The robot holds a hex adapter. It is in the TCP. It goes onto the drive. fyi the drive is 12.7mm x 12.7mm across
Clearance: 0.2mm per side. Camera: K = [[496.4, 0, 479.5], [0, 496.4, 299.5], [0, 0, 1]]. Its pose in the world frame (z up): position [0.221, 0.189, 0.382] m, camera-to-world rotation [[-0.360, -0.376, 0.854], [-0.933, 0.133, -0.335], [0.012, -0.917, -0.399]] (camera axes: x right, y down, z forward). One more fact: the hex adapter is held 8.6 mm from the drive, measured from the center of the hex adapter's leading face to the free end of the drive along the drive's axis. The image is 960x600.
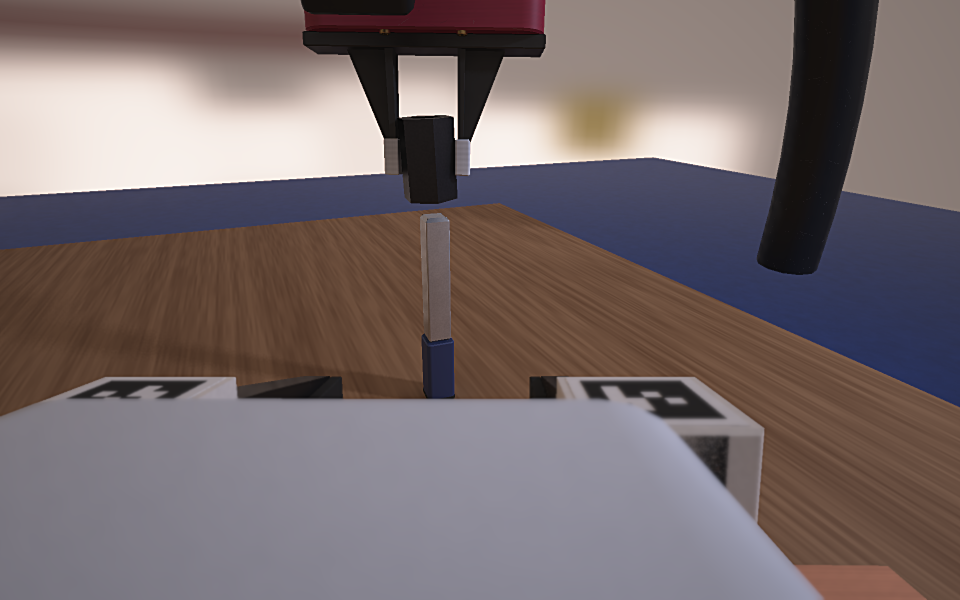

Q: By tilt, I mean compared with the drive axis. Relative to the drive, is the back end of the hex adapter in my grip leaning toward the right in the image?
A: No

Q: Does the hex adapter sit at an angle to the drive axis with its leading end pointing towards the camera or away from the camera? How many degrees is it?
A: 0°

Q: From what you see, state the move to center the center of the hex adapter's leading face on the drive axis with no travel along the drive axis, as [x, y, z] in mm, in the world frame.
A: [-1.5, -1.2, 0.0]

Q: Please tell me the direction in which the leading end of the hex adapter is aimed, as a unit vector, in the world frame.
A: [0.00, -0.04, -1.00]

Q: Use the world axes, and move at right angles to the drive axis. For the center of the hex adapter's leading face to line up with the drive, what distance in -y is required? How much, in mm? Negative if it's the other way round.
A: 1.2

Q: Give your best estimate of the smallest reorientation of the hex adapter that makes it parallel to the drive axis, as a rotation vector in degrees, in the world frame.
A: [3, 0, 0]
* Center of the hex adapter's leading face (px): [430, 198]
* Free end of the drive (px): [434, 215]
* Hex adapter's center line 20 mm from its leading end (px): [428, 157]
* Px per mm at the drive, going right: 2.0
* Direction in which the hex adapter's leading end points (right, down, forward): [0.03, 0.91, 0.41]
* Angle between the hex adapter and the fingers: 9°
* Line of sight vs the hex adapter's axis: 78°
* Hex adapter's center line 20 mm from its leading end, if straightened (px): [429, 157]
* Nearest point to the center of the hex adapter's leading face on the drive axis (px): [434, 198]
